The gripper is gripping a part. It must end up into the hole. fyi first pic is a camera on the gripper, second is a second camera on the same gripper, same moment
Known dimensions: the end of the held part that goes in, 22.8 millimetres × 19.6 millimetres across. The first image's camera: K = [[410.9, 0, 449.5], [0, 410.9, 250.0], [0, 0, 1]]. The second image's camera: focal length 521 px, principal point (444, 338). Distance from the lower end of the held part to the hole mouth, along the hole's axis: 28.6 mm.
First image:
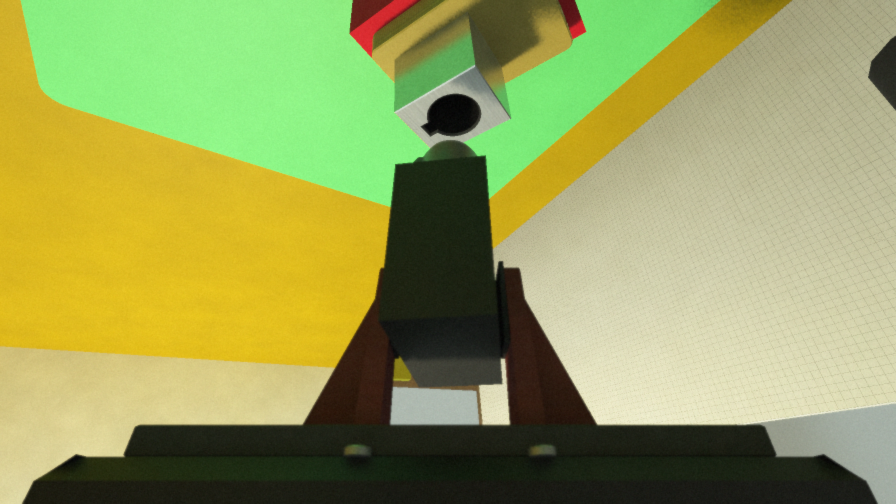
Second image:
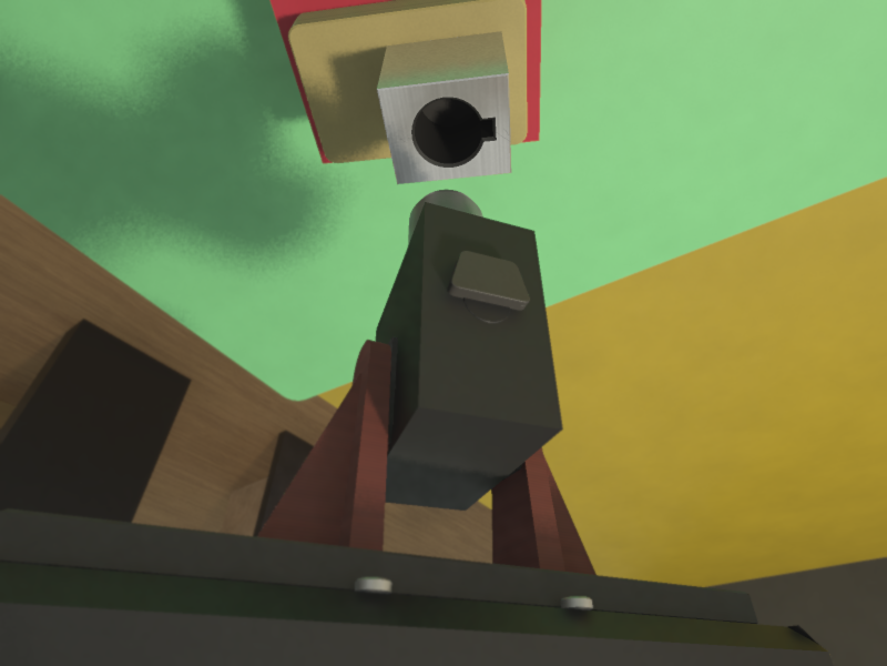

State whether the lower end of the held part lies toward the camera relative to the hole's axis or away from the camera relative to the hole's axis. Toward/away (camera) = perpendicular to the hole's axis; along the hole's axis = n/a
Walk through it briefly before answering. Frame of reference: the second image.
The second image: leading end at (446, 214), hole at (448, 134)
The first image: leading end at (450, 158), hole at (454, 116)
Let g be the gap along the axis, d the offset away from the second image's camera, and s the offset to the right in the second image
s ≈ -0.2 mm
In the second image it looks 20.0 mm out along the axis: 0.45 g + 0.89 d = 20.0
In the first image it looks 13.8 mm out along the axis: 0.67 g - 0.69 d + 0.26 s = 13.8
Solving: g = 28.8 mm, d = 7.9 mm
Final answer: Away
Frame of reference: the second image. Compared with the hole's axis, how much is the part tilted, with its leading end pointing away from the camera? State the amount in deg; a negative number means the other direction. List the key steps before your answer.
Leading end at (446, 214)
50 mm back along its center line: (446, 374)
If it were straight, that would be at (443, 358)
The difference has a component of 17.1 px away from the camera
At about 3.01 px/mm, that's 17.1 / 3.01 = 5.7 mm
Its rear end leans asin(5.7 / 50) = 7° that way, so its leading end points toward the camera
Final answer: -7
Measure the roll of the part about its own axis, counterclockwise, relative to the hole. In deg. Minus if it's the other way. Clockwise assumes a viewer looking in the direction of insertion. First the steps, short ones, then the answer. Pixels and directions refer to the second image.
Across its leading end, its midline runs from (411, 205) to (479, 223)
Matched to the hole, that would run from (410, 217) to (482, 211)
So it's rolled about 25° clockwise
Final answer: -25
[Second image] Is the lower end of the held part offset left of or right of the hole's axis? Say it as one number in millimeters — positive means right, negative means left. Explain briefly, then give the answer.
Leading end at (446, 214), hole at (448, 134)
Gap along the axis ≈ 28.6 mm
Pushed straight in, it lands at (447, 159)
Its miss has a component of 0.6 px left
Scale that way ≈ 3.35 px/mm
Offset = 0.6 / 3.35 = 0.2 mm
Final answer: -0.2
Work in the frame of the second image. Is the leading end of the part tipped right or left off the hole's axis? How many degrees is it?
Left, 1°
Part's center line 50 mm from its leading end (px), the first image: (450, 284)
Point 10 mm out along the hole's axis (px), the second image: (448, 151)
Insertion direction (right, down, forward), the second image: [0.01, -0.75, 0.67]
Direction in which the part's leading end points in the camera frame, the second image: [0.00, -0.82, 0.58]
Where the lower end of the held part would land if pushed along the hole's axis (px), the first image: (445, 101)
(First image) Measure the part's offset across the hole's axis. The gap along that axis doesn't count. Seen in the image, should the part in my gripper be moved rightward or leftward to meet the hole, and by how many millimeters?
Rightward, 2.7 mm
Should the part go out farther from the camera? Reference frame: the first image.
Yes
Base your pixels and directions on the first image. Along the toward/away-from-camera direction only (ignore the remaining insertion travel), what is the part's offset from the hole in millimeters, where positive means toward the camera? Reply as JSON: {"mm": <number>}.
{"mm": 7.4}
